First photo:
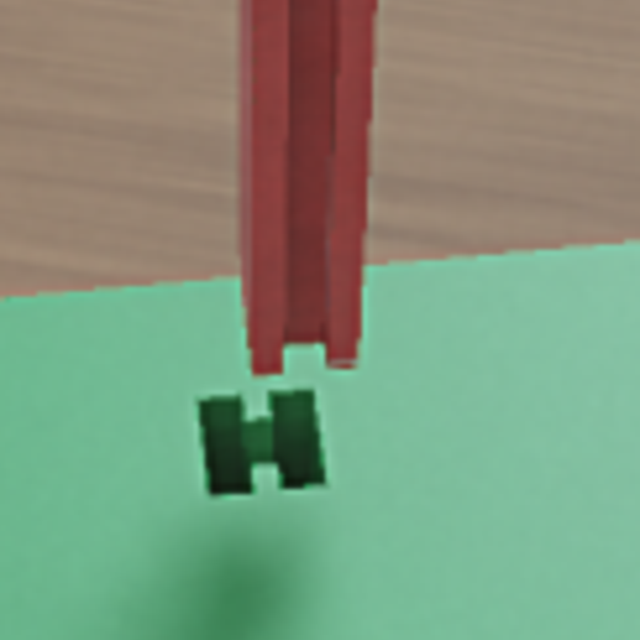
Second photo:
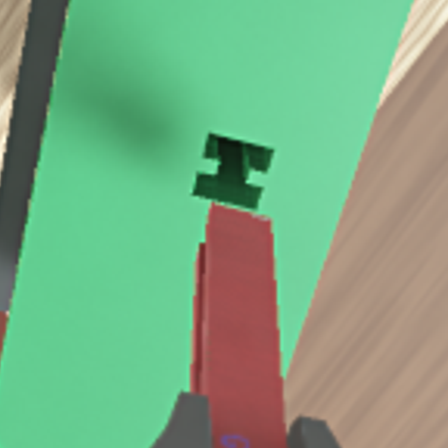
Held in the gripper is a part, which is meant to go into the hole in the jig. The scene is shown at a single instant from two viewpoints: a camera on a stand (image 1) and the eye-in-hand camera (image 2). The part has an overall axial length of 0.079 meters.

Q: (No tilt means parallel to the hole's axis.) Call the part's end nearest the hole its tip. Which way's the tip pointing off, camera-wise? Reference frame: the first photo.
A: Away from the camera.
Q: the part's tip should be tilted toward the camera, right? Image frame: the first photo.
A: yes
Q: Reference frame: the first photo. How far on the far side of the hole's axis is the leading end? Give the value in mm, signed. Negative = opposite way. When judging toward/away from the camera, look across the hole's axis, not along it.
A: 0.5
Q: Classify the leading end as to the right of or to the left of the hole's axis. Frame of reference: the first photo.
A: right
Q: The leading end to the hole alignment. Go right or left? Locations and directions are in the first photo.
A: left
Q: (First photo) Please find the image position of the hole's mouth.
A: x=261, y=441
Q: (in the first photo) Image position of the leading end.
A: x=299, y=332
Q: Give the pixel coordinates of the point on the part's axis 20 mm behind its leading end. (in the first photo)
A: x=302, y=174
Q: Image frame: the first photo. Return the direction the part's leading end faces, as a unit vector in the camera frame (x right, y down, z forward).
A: [-0.04, 0.60, 0.80]
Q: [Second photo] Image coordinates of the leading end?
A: x=233, y=236
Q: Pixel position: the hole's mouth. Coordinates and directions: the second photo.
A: x=232, y=172
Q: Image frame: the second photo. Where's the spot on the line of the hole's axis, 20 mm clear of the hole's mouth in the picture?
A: x=240, y=237
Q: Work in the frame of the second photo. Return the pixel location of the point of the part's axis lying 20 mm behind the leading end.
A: x=233, y=310
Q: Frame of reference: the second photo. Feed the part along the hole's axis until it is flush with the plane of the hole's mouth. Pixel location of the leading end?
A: x=228, y=192
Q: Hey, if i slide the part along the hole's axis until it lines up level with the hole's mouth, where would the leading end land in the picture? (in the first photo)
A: x=297, y=435
